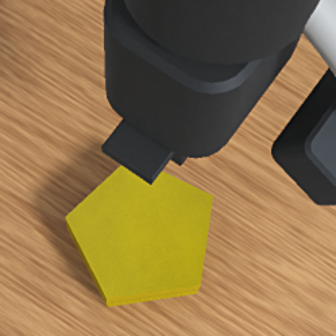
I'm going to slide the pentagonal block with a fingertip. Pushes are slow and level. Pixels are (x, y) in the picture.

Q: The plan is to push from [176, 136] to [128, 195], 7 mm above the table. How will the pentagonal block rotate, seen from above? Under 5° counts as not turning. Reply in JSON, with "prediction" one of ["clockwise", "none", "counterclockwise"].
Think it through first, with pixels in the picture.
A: In the picture, it goes mostly down.
The center of mass is at [142, 235].
The push's line passes left of the center of mass.
Pushing down, left of the center of mass, turns it counterclockwise.
Answer: {"prediction": "counterclockwise"}
